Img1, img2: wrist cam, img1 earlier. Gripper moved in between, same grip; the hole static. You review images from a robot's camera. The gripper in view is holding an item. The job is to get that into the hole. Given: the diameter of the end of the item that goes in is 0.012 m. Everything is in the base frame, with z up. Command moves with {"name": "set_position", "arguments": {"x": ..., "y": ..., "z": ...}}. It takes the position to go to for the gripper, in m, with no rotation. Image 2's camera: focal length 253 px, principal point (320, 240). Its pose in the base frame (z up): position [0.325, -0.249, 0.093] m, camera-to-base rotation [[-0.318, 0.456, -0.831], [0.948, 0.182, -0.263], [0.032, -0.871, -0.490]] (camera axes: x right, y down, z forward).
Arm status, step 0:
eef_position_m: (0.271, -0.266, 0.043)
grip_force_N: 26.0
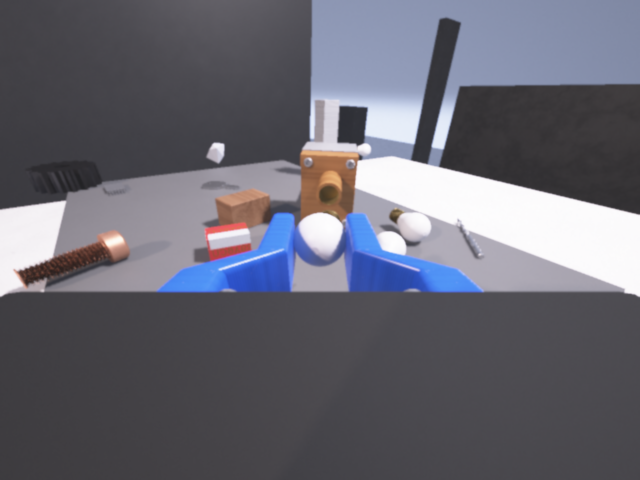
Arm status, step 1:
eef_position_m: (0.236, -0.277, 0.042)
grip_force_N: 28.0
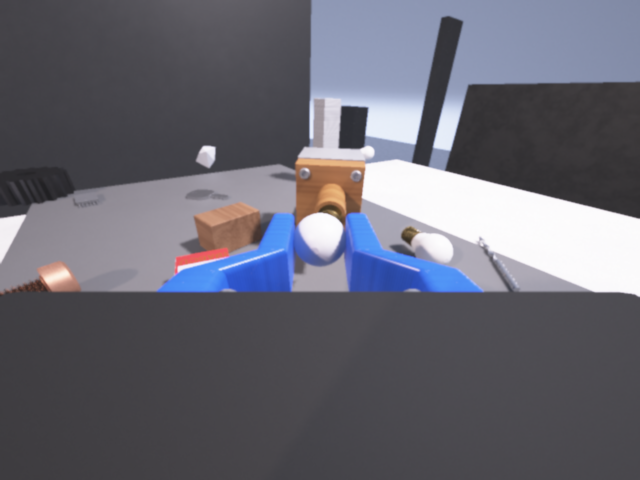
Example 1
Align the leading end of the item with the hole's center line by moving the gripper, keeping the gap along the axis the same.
{"name": "set_position", "arguments": {"x": 0.236, "y": -0.277, "z": 0.042}}
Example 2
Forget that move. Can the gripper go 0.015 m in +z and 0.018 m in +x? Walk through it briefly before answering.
Now at (0.236, -0.277, 0.042)
Move by (0.018, 0.000, 0.015)
x: 0.236 + 0.018 = 0.254
y: -0.277 + 0.000 = -0.277
z: 0.042 + 0.015 = 0.057
=> {"name": "set_position", "arguments": {"x": 0.254, "y": -0.277, "z": 0.057}}
